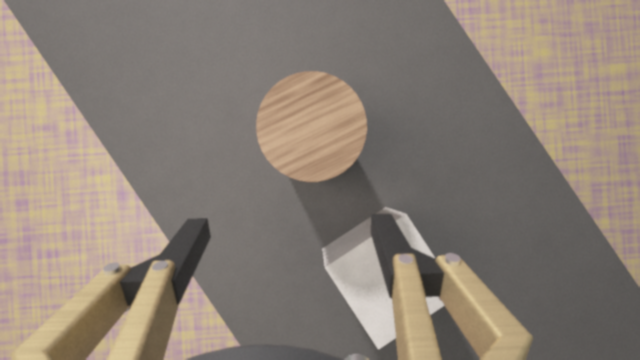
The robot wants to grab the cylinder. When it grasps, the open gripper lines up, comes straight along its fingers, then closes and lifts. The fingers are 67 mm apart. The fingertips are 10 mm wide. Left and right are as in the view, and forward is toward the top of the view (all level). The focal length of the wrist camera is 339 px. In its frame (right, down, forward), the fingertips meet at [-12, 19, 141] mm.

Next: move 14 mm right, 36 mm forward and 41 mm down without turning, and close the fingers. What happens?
It's held firmly, and lifts cleanly.
